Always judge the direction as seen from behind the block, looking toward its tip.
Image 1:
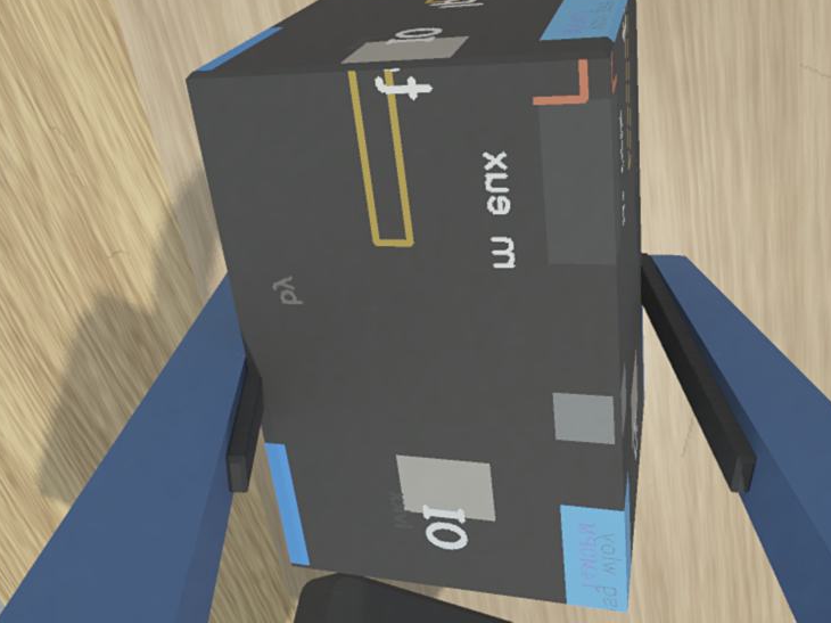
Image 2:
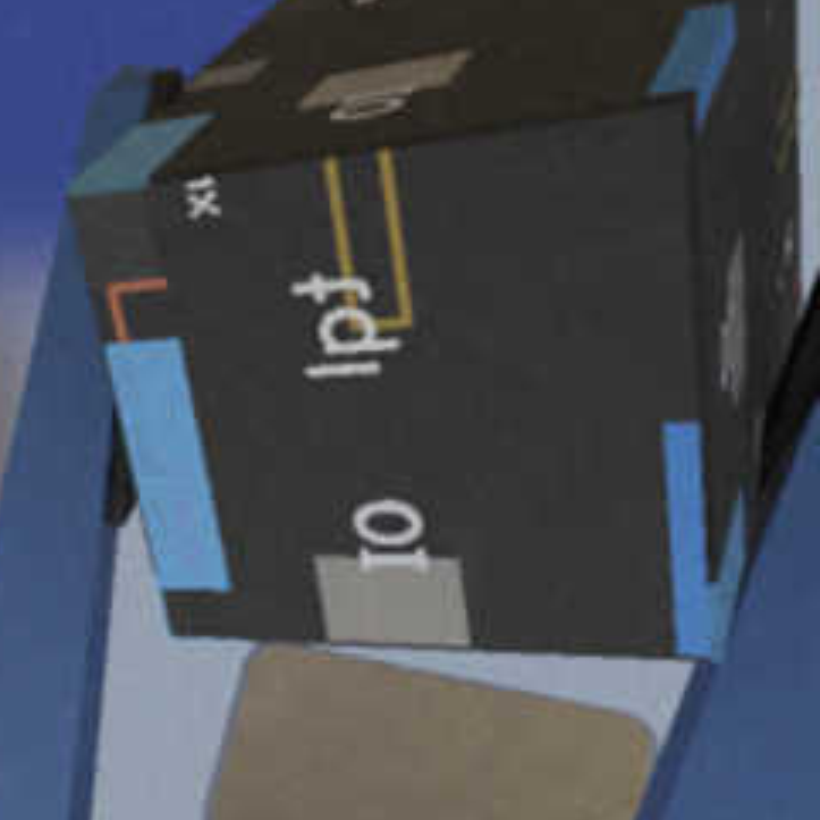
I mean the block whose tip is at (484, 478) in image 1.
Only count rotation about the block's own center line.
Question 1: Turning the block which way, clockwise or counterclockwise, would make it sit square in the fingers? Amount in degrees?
counterclockwise, 17.1°
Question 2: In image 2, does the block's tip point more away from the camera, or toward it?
toward
